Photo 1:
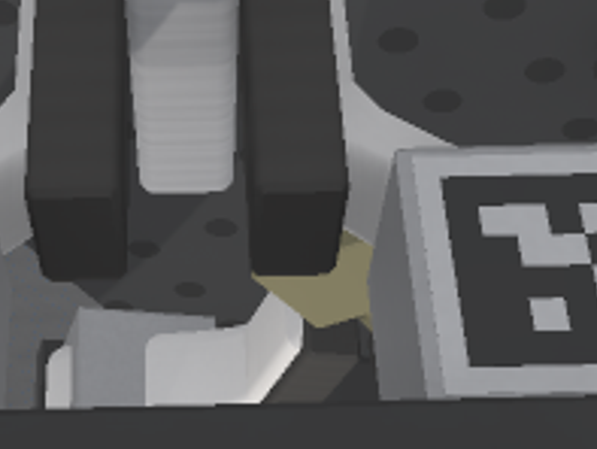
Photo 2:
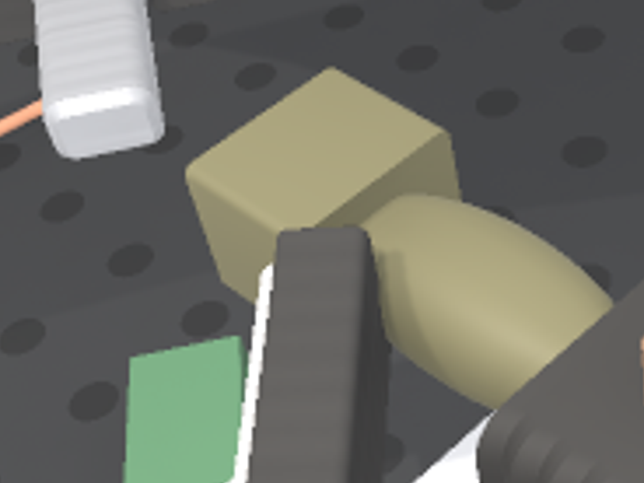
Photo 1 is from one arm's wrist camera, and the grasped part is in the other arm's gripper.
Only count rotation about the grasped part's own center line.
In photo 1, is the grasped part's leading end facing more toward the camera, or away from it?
Toward

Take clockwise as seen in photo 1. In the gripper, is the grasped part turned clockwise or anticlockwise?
Clockwise

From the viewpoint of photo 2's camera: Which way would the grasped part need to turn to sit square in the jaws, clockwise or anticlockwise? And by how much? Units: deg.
Clockwise, 3°

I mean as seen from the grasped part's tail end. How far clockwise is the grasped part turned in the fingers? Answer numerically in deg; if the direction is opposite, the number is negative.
-3
